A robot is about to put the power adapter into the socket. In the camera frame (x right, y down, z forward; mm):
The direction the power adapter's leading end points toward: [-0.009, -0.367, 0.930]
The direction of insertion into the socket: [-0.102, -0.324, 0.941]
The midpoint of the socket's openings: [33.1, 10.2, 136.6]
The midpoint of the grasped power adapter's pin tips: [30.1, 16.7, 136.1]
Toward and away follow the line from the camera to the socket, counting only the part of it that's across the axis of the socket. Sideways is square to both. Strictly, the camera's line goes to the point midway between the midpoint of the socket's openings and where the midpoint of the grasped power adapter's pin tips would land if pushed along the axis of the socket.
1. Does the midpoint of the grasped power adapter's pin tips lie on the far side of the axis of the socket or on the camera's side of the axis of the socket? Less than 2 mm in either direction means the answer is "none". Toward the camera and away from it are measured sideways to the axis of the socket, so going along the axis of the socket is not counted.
Far side
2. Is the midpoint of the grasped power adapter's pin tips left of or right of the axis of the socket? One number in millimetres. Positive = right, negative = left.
-6
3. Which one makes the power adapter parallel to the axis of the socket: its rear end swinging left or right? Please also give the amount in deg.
Right, 5.8°
